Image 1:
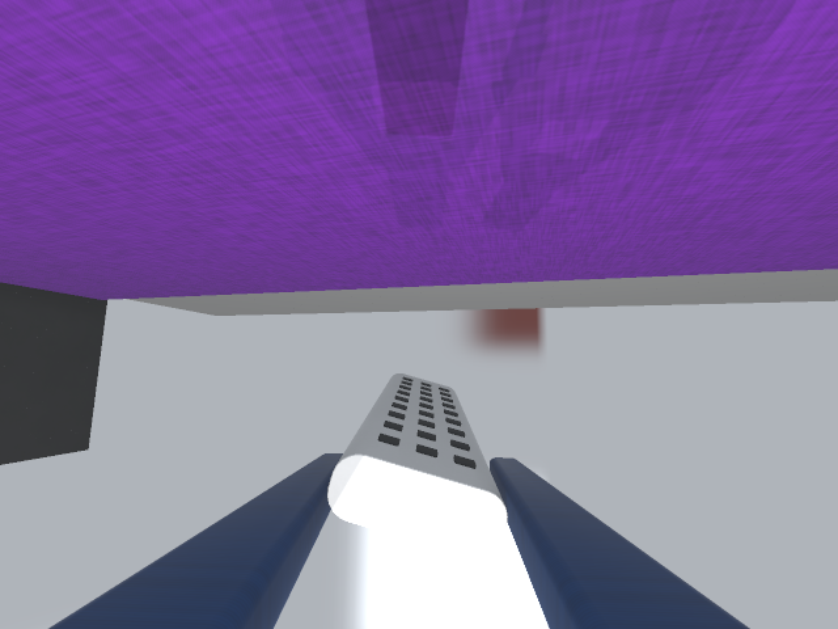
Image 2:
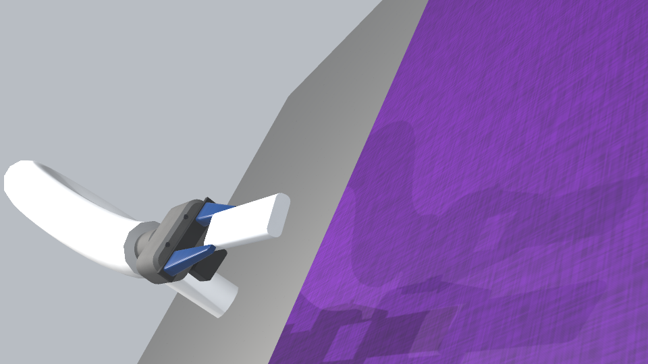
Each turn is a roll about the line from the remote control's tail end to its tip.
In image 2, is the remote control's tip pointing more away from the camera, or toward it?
Toward
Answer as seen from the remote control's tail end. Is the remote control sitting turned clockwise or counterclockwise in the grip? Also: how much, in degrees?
15° clockwise
